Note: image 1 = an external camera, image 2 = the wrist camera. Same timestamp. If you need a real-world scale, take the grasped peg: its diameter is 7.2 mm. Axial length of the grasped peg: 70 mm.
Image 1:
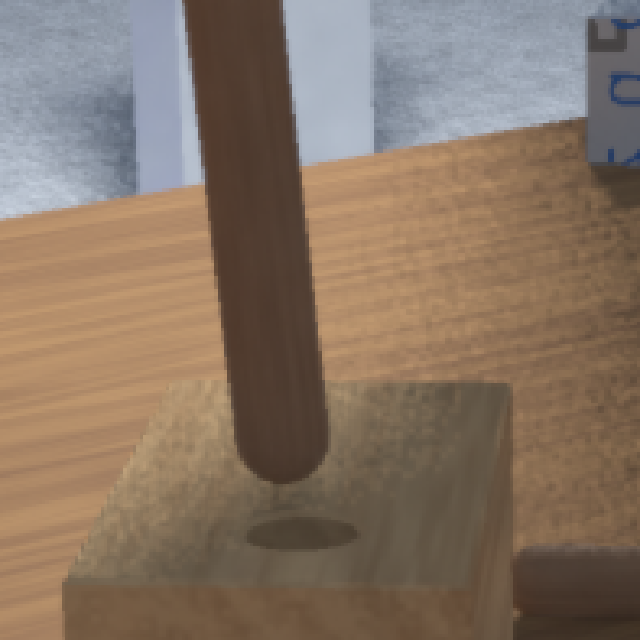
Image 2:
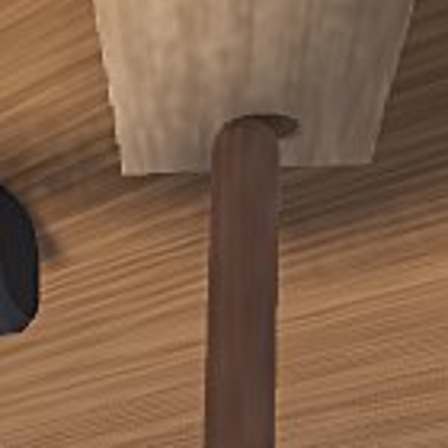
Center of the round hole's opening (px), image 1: (301, 529)
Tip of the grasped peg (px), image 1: (287, 481)
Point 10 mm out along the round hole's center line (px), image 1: (298, 401)
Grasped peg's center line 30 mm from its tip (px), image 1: (243, 93)
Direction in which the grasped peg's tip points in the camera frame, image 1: [0.09, 0.94, 0.33]
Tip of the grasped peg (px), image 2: (246, 122)
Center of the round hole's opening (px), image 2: (260, 131)
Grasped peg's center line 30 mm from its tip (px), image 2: (240, 391)
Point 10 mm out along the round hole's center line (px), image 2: (266, 213)
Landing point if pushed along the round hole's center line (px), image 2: (245, 108)
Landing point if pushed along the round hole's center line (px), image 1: (288, 501)

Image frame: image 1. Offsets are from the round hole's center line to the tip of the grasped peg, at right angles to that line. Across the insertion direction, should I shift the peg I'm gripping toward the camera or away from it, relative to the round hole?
I should shift it toward the camera.

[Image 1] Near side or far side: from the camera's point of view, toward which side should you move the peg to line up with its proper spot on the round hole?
Near side

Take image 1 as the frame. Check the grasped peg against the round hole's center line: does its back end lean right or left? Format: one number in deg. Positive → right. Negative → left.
-5

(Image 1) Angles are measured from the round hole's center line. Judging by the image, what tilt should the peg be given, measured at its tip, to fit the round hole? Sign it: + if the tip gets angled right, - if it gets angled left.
-5°

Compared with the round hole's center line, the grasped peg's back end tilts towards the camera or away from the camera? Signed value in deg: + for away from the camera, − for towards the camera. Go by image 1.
1

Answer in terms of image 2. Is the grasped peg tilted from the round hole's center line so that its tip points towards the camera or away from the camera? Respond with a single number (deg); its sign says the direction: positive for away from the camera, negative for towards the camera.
1

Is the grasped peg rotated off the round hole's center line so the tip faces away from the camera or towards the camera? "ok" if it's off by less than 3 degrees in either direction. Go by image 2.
ok
